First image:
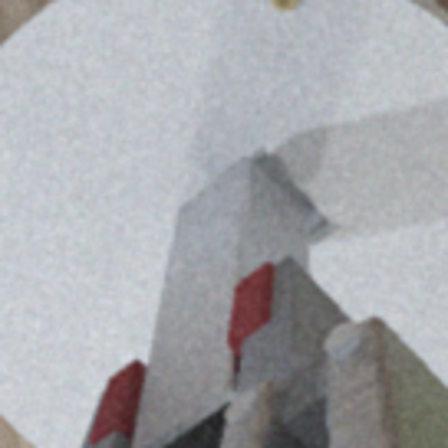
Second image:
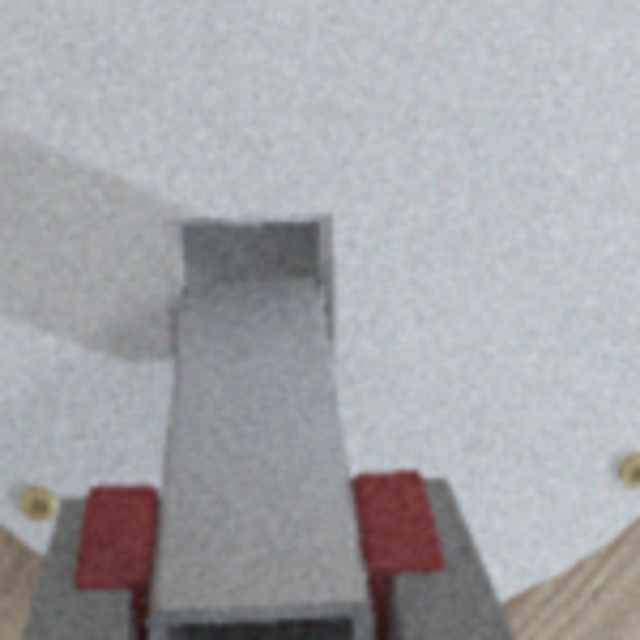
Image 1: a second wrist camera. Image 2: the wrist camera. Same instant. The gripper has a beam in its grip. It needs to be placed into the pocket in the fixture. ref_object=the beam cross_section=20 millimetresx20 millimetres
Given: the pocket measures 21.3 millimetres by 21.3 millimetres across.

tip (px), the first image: (242,216)
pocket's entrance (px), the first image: (260,219)
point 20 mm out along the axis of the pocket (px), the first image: (255,260)
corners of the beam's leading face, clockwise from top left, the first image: (174,210), (247,153), (310,221), (238,275)
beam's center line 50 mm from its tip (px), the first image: (233,344)
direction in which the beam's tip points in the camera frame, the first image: [-0.07, -0.34, 0.94]
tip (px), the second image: (254,344)
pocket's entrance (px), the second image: (250,295)
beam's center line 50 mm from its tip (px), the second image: (258,517)
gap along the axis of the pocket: 7 mm
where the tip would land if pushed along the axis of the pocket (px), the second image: (253,325)
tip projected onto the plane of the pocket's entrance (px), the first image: (244,203)
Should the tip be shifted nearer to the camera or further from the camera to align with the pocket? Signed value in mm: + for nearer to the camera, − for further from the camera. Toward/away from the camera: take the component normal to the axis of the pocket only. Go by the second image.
+5
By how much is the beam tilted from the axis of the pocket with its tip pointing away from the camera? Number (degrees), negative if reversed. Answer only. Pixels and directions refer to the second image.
+2.4
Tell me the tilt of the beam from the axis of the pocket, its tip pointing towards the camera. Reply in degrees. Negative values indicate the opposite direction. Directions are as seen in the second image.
-2.4
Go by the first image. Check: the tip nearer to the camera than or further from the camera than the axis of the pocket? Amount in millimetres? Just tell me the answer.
nearer, 3 mm
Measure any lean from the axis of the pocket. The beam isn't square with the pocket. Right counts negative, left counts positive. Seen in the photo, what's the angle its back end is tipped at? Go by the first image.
-2.3°
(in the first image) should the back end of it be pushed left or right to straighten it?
left
